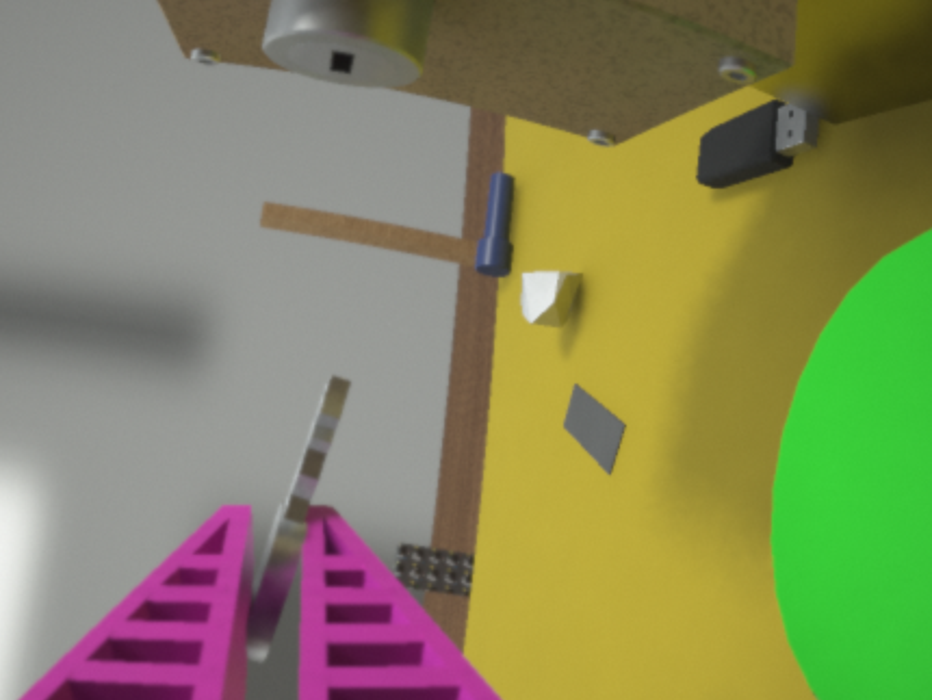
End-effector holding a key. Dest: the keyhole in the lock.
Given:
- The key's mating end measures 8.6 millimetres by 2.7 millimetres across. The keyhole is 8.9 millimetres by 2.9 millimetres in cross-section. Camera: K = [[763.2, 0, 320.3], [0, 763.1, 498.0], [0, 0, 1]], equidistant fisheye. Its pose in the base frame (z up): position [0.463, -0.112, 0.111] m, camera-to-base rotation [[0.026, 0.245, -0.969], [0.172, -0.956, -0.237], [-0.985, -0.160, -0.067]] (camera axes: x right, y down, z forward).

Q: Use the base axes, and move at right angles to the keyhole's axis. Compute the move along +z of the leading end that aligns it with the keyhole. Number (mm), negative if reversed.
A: 7.1
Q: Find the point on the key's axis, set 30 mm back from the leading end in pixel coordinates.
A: (269, 585)
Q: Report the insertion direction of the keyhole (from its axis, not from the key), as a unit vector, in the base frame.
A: [0.00, 1.00, 0.00]
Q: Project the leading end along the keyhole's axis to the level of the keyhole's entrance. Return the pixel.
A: (396, 67)
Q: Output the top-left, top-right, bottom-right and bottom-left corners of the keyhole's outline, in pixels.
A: (332, 49), (355, 53), (350, 73), (329, 70)
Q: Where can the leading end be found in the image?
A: (340, 377)
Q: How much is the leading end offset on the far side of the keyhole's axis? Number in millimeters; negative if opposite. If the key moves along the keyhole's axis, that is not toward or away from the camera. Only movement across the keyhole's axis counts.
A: -2.1
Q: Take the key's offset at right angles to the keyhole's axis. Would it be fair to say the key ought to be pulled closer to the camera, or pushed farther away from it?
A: pushed
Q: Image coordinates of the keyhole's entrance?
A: (341, 62)
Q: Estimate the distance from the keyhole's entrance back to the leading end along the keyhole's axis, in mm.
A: 42.1 mm
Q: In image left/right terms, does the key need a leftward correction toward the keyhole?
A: Yes
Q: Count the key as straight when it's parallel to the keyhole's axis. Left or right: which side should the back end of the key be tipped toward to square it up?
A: Right
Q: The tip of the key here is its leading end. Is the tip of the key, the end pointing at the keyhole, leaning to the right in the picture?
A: Yes
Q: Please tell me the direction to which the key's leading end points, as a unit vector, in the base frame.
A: [0.00, 0.99, -0.15]
